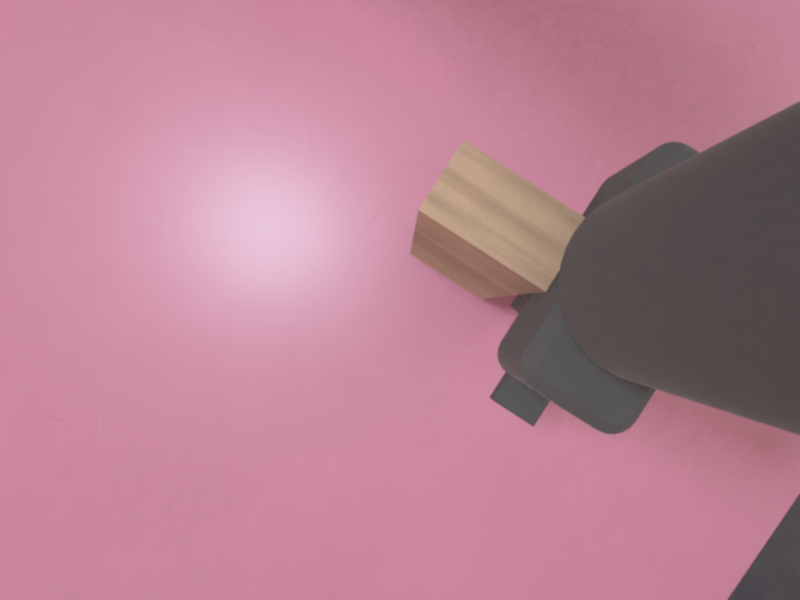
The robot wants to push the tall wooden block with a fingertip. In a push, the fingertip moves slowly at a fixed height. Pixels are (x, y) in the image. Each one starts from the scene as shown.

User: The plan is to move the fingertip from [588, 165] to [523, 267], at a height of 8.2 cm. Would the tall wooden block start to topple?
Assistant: Yes.

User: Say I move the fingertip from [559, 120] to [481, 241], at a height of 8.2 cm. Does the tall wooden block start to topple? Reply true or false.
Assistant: true
